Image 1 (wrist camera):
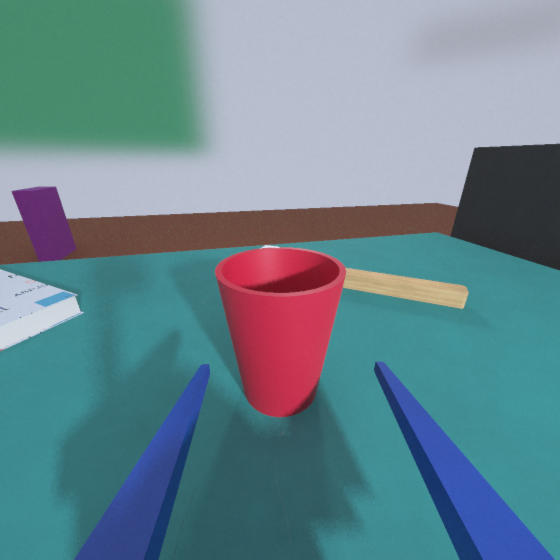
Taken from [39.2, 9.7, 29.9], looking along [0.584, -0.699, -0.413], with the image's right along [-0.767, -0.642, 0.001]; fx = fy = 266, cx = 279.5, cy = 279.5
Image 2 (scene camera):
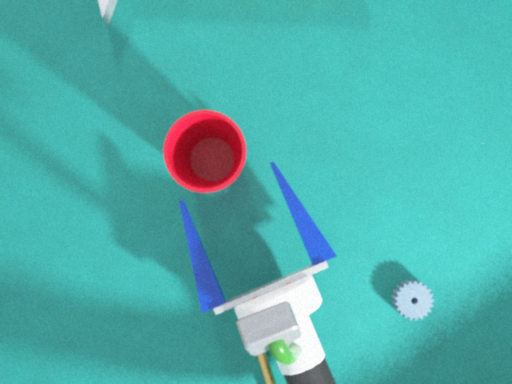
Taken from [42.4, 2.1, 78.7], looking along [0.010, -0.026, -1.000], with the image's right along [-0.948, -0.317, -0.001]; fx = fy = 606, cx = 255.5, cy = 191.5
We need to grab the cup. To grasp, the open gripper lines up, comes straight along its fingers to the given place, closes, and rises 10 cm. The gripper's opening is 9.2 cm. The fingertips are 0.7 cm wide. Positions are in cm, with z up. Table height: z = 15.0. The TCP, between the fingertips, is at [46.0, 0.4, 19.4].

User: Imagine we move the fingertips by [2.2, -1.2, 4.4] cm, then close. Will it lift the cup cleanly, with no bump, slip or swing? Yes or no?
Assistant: Yes

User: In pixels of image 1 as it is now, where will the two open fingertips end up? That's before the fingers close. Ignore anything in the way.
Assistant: [194, 278] and [356, 277]

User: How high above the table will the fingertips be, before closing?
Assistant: 8.8 cm
